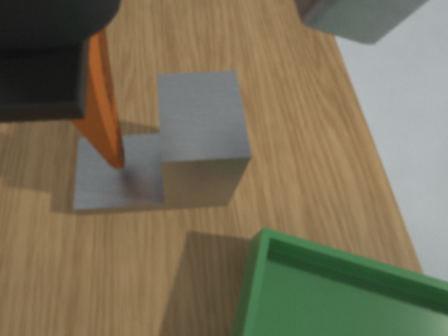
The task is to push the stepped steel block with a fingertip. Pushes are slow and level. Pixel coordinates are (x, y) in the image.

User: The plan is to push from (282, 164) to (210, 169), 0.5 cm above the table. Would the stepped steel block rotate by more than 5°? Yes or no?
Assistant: No
